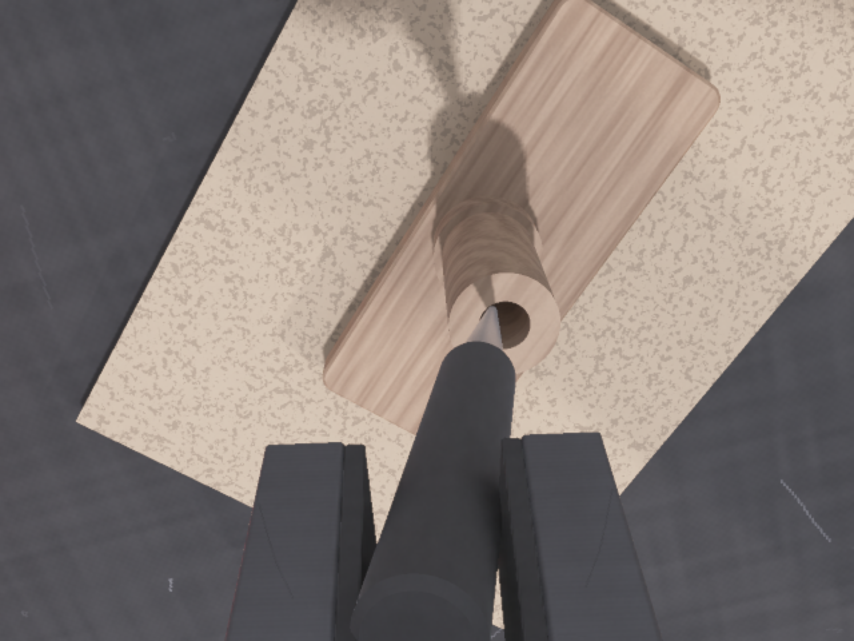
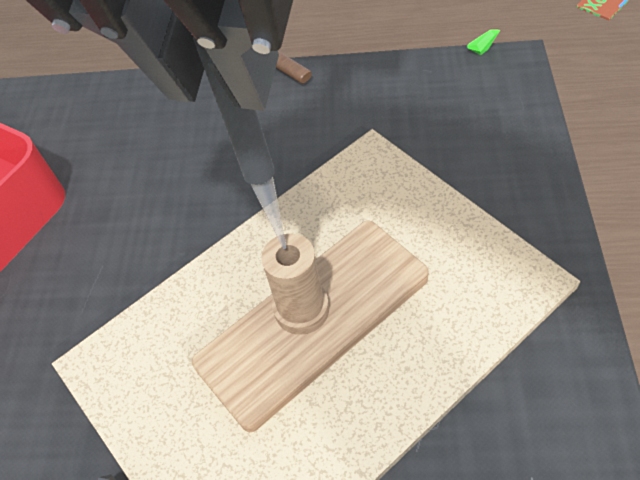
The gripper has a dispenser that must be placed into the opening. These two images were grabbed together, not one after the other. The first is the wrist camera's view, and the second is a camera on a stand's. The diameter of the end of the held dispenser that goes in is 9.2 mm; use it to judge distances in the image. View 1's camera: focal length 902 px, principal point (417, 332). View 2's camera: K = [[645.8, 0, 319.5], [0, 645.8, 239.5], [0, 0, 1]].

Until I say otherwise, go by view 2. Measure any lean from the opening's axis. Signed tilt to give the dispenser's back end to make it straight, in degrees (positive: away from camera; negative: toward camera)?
-11°
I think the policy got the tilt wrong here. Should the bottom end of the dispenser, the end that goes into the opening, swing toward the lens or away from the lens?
away
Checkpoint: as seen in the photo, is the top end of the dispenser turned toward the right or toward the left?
left
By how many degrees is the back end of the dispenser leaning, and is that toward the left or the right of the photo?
3°, toward the left.
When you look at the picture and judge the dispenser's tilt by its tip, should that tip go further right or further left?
The tip should go further left.
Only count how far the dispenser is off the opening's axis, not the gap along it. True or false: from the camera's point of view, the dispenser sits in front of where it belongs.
False
